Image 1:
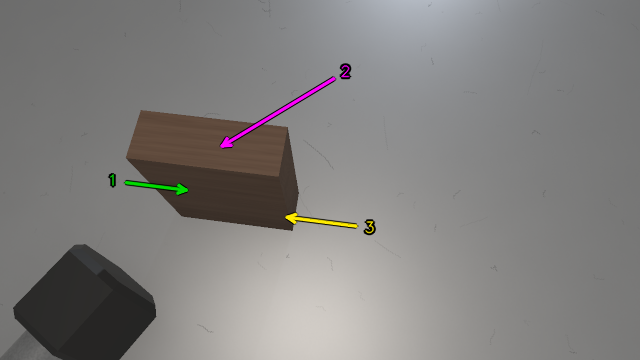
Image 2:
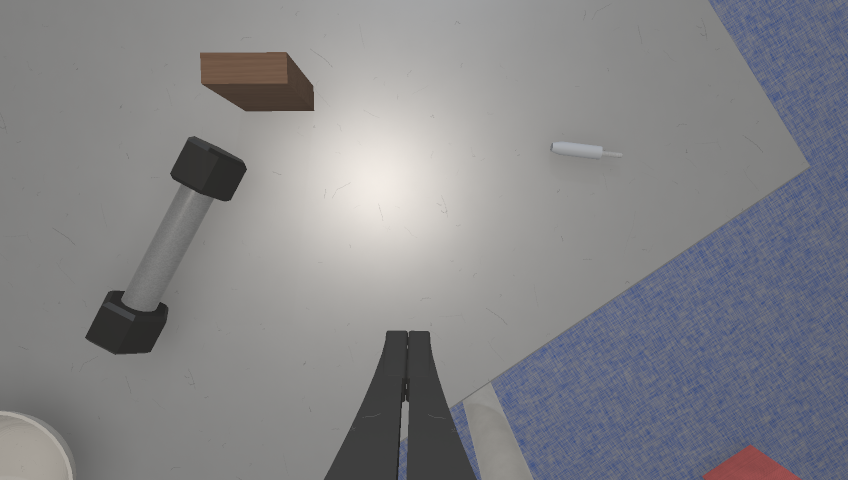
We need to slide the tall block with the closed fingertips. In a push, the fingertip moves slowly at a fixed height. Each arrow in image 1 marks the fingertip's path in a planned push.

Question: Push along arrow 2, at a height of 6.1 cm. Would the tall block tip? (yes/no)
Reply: yes
